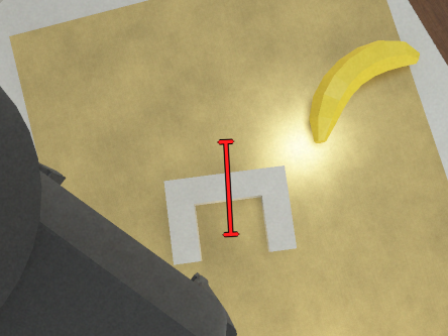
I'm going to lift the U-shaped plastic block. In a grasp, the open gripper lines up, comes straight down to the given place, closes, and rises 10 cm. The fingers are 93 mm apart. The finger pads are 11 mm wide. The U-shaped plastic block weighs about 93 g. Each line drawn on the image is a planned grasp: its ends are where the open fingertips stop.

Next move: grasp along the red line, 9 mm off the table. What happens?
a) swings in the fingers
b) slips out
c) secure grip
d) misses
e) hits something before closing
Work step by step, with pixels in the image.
Open fingertips: (225, 141) and (230, 234)
Way in: clear.
The fingers overlap it by 9 mm from their tips.
Width at the pads: 26 mm
Once gripped, the pads press on it head-on.
Weight: about 93 g
Center of mass: (228, 207), 21 mm horizontally from the middle of where it's gripped
The pads can hold that.
Answer: c
